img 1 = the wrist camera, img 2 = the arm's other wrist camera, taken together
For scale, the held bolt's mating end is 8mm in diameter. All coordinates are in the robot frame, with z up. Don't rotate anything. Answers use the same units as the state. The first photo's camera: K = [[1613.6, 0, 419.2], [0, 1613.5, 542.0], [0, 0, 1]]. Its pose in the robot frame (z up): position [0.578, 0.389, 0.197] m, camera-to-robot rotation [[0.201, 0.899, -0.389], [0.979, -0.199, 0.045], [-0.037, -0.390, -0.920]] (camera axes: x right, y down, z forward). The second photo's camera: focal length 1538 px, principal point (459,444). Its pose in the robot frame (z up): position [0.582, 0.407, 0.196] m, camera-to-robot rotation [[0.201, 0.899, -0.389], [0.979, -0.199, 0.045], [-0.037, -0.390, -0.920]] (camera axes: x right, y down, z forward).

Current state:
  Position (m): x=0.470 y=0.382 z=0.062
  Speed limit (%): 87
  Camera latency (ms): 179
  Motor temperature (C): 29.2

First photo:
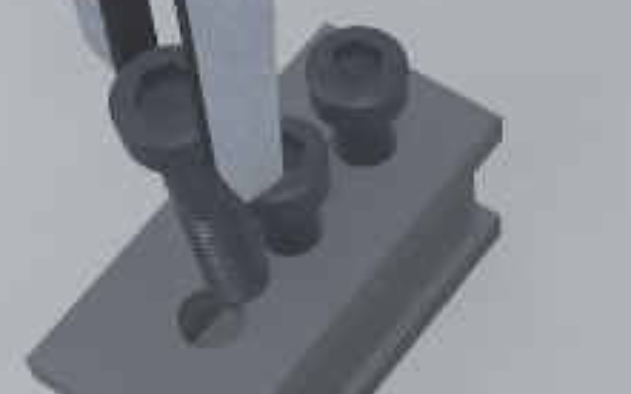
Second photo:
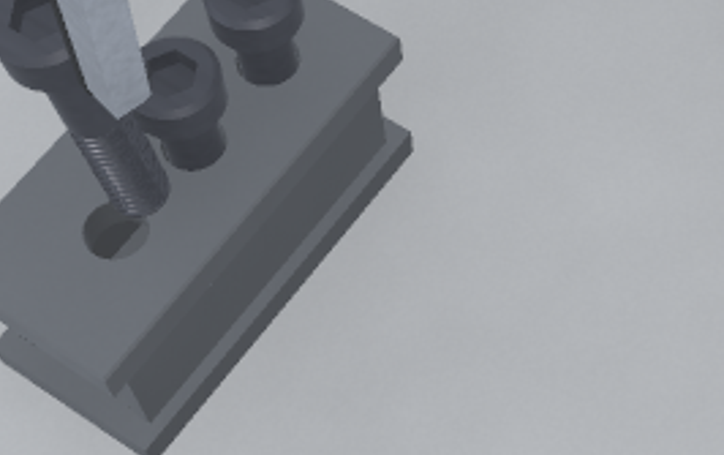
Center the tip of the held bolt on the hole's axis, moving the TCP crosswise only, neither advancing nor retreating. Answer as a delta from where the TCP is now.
x=0.003 y=-0.004 z=0.000
